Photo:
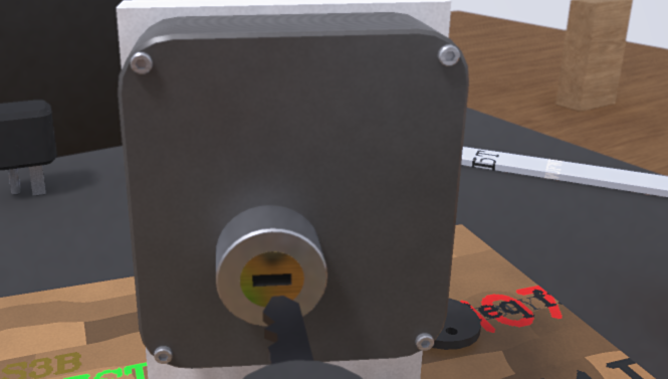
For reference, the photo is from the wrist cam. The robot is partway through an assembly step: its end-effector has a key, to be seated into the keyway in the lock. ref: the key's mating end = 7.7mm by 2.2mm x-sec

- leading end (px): [277, 300]
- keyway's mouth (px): [272, 279]
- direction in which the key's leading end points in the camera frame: [-0.10, -0.36, 0.93]
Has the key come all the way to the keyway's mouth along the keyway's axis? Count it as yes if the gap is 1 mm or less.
no
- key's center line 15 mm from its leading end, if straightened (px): [284, 347]
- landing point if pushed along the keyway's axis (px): [274, 279]
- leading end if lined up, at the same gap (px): [275, 301]
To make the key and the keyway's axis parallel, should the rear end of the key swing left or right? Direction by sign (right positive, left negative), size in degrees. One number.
-2
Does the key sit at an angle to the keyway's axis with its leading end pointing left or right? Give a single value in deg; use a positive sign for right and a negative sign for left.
-2
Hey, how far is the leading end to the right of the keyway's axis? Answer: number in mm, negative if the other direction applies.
+0.6
